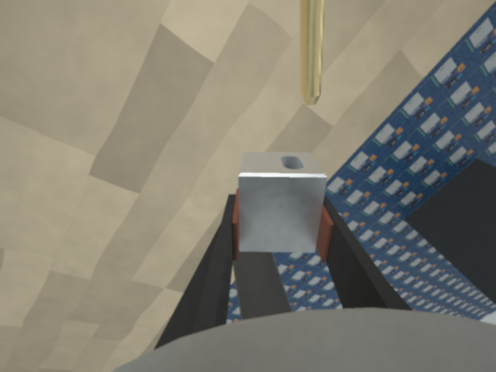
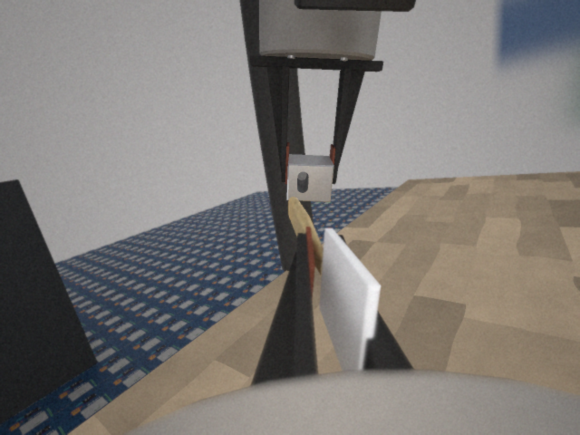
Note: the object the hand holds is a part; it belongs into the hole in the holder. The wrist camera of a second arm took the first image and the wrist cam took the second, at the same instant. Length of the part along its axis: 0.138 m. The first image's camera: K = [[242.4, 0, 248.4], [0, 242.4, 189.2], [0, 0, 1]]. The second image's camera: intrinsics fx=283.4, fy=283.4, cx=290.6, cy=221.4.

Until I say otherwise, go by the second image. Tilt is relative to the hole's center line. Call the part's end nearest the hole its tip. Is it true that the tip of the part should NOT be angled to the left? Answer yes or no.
yes
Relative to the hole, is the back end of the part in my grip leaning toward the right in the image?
Yes
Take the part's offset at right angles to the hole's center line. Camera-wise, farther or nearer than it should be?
Farther
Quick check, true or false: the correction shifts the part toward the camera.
True
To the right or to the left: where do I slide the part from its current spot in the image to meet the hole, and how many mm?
To the right, 8 mm
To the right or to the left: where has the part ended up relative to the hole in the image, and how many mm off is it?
To the left, 8 mm
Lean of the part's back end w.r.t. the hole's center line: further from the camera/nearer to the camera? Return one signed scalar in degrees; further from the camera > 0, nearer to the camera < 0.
-8
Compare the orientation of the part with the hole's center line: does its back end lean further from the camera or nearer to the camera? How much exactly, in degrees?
Nearer, 8°
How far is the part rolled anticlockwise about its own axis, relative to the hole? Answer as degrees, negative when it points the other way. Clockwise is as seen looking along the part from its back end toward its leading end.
0
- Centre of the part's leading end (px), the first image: [309, 102]
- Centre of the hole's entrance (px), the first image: [291, 162]
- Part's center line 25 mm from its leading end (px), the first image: [311, 31]
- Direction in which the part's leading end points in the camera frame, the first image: [0.12, 0.82, 0.56]
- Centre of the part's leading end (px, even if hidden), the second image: [292, 206]
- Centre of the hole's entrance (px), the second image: [302, 182]
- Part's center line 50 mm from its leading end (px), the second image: [303, 228]
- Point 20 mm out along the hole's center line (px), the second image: [303, 190]
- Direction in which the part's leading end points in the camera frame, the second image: [-0.11, -0.28, 0.95]
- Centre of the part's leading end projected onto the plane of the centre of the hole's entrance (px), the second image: [292, 195]
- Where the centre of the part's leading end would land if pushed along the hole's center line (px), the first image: [303, 154]
